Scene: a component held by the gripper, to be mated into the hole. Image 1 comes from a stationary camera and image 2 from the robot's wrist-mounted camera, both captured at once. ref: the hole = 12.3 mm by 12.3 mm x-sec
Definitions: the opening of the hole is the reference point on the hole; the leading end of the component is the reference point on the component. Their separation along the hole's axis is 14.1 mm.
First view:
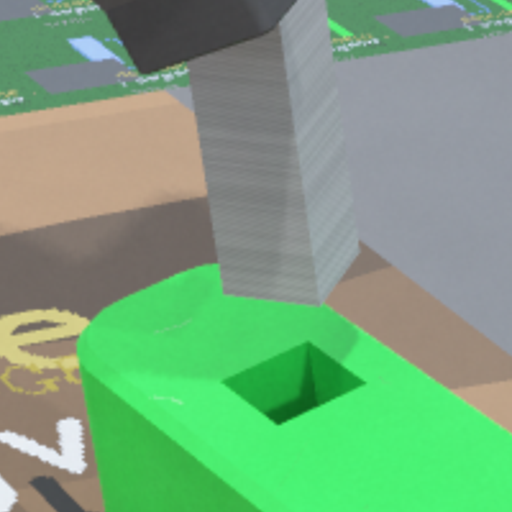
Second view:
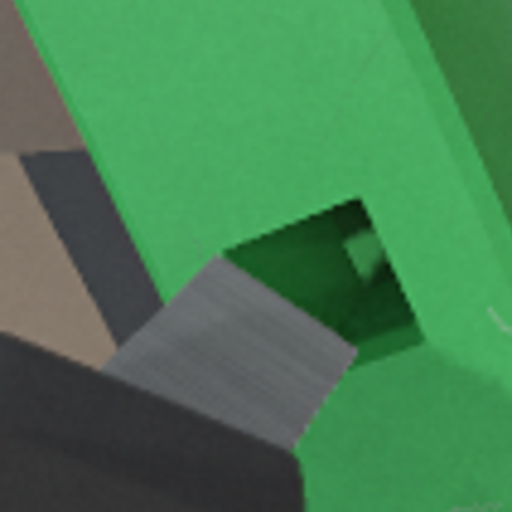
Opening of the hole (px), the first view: (293, 382)
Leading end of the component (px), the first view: (291, 273)
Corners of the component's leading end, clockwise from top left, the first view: (264, 240), (359, 251), (319, 307), (223, 294)
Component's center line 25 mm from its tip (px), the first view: (263, 79)
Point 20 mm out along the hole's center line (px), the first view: (271, 233)
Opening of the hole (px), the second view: (323, 296)
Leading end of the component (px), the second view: (247, 366)
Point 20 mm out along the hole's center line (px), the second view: (244, 393)
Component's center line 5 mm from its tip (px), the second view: (225, 392)
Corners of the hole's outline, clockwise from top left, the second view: (220, 251), (360, 195), (427, 342), (288, 391)
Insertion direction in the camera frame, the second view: [0.34, -0.45, 0.82]
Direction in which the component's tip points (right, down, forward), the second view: [0.34, -0.45, 0.82]
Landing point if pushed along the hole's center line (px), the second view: (302, 300)
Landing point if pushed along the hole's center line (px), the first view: (307, 377)
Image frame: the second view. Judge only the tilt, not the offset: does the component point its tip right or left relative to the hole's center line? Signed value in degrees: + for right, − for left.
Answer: 0
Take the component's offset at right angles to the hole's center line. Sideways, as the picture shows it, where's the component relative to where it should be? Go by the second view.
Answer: Too far left
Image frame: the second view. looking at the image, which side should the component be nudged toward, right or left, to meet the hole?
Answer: right
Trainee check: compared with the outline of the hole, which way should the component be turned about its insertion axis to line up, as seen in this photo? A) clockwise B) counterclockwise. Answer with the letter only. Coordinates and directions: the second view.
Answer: A
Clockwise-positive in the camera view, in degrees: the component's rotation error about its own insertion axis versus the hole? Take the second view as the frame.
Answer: -34°
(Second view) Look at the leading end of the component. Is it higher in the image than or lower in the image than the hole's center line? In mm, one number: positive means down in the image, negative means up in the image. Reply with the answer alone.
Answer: 0.6
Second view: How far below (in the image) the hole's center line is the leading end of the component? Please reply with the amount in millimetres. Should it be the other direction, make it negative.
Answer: 0.6
